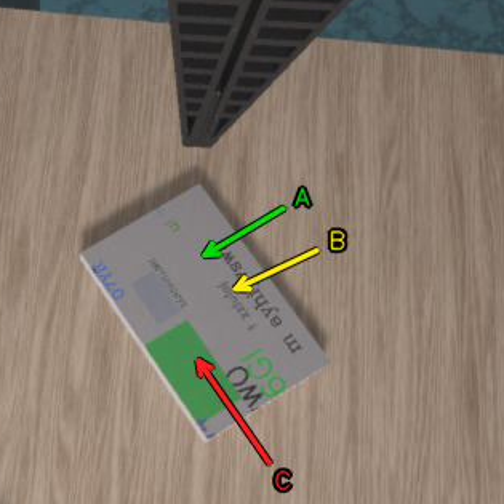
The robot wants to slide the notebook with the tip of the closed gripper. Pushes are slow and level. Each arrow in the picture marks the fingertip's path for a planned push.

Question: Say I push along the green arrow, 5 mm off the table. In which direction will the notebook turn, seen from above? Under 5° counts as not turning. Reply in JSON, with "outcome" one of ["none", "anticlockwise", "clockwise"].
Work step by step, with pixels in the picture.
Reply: The push goes from (283, 208) to (204, 255).
In the picture, it goes mostly left.
The center of mass is at (201, 309).
The push's line passes above the center of mass.
Pushing left, above the center of mass, turns it counterclockwise.
Answer: {"outcome": "anticlockwise"}
